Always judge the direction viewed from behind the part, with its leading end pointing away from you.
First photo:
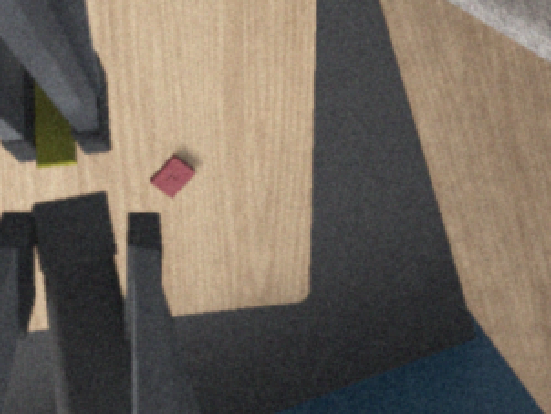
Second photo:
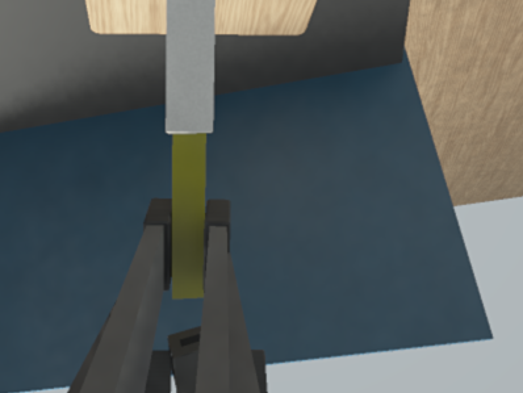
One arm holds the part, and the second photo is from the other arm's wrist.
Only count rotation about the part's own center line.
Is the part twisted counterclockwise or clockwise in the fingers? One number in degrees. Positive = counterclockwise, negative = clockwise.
-9
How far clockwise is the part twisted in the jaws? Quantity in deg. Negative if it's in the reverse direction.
9
